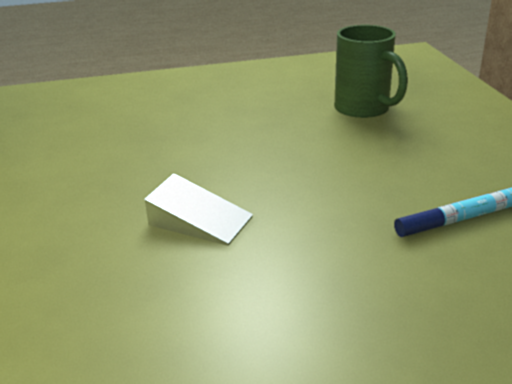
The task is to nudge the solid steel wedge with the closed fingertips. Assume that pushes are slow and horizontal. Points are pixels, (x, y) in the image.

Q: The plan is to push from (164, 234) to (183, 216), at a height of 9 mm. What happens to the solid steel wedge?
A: It slides along with almost no turn.
